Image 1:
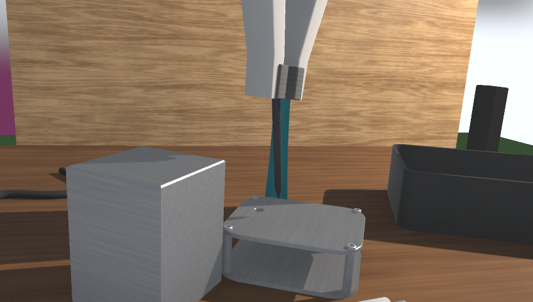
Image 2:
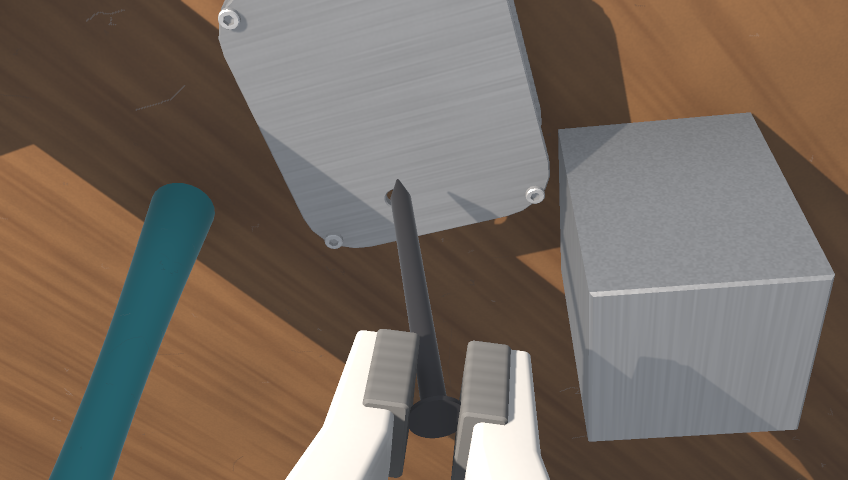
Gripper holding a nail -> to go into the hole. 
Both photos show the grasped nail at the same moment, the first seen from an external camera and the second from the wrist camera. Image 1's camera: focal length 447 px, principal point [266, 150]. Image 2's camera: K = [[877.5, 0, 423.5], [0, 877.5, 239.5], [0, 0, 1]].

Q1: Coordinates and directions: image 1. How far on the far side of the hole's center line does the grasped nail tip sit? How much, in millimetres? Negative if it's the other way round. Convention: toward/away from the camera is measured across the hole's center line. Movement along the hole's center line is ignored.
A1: -7.3
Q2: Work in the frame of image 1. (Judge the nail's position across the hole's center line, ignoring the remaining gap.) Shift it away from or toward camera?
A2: Away
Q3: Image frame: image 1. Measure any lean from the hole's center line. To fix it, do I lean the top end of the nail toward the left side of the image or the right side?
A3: Right side
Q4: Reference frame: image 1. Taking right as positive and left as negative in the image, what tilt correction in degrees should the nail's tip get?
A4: -5°
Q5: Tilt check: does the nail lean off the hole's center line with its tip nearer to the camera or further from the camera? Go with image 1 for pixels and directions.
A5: further
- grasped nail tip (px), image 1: [278, 198]
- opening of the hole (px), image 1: [259, 209]
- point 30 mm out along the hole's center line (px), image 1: [261, 162]
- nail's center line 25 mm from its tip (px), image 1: [277, 158]
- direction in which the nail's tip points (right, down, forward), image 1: [0.03, 0.94, 0.33]
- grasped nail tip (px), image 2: [397, 180]
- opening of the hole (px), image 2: [397, 198]
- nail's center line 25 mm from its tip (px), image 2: [408, 248]
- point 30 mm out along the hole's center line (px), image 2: [392, 276]
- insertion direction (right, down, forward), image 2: [0.02, -0.63, 0.77]
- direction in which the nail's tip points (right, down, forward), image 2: [-0.12, -0.64, 0.76]
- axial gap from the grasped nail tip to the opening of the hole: 10.6 mm
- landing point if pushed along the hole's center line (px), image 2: [399, 155]
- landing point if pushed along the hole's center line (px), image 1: [277, 215]
